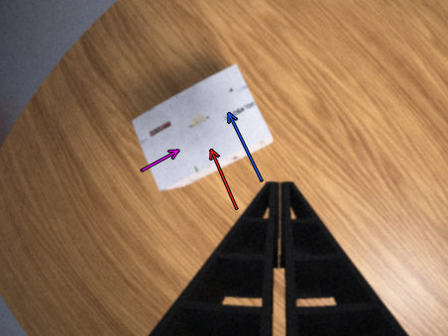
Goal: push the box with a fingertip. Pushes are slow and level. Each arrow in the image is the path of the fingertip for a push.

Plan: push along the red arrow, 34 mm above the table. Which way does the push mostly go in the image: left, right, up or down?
up

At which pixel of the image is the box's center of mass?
[206, 132]

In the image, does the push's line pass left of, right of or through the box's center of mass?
Through it

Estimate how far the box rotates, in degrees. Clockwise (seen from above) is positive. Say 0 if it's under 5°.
0
